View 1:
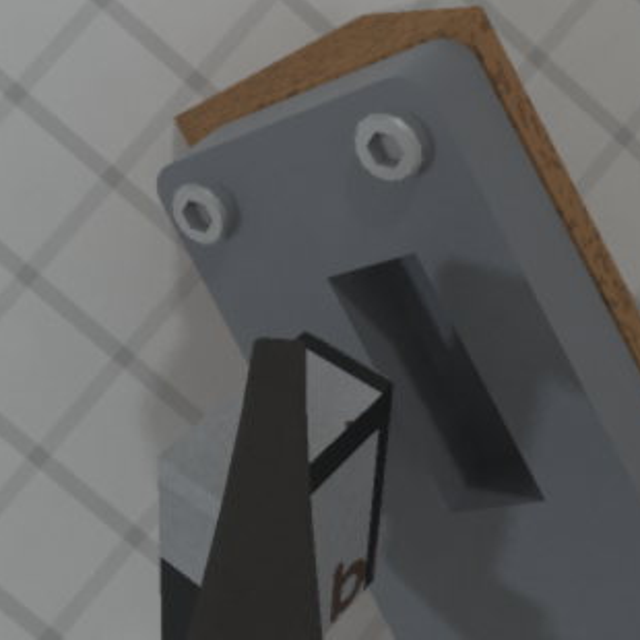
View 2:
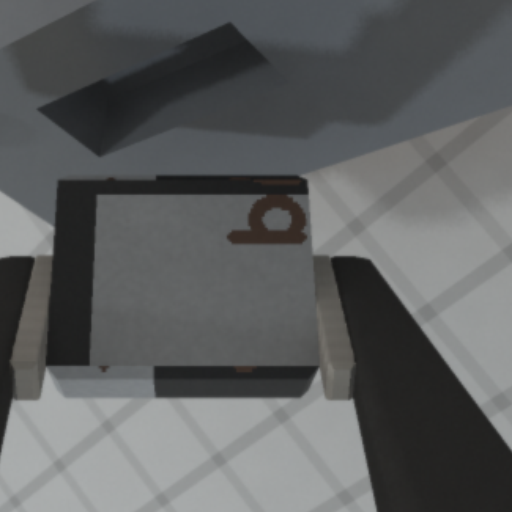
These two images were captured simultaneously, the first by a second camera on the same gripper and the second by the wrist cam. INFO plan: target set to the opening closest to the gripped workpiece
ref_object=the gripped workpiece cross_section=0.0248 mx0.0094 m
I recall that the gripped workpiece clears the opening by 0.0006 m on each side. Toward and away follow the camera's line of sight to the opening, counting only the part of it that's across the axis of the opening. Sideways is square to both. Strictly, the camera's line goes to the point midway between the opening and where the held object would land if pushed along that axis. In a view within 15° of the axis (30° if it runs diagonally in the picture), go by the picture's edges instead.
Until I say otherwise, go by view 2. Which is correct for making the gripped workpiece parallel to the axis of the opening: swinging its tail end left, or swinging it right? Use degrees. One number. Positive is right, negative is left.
-6
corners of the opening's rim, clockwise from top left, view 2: [35, 108], [230, 21], [290, 82], [99, 157]
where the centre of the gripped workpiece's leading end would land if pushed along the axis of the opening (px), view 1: [389, 397]
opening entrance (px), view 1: [433, 387]
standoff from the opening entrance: 9.0 mm
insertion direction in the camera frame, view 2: [0.09, -0.81, 0.59]

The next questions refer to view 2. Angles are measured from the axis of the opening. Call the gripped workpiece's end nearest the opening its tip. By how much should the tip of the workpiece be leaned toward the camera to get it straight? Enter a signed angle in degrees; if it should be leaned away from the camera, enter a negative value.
-8°
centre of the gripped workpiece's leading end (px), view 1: [346, 452]
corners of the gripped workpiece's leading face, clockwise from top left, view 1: [319, 338], [389, 379], [372, 560], [308, 517]

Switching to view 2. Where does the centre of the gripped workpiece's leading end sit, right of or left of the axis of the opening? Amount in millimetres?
right, 3.7 mm

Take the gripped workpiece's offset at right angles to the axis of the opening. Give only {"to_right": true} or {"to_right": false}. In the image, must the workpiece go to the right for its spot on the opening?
{"to_right": false}

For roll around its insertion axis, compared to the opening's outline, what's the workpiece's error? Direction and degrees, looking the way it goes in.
Clockwise 38°

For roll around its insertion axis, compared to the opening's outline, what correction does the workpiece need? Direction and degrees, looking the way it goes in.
Counterclockwise 38°
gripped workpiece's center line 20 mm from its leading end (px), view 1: [199, 599]

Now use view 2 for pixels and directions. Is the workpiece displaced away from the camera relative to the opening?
Yes

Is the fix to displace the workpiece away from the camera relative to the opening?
No
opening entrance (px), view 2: [158, 96]
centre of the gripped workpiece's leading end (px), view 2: [182, 190]
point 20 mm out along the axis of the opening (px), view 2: [136, 261]
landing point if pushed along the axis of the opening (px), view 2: [189, 122]
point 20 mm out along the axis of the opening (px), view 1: [333, 522]

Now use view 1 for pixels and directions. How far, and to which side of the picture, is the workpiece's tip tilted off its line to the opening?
6° to the right

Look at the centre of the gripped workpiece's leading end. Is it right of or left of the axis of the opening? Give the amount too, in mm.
left, 2.6 mm

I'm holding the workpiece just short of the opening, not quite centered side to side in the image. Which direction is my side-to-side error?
Leftward.
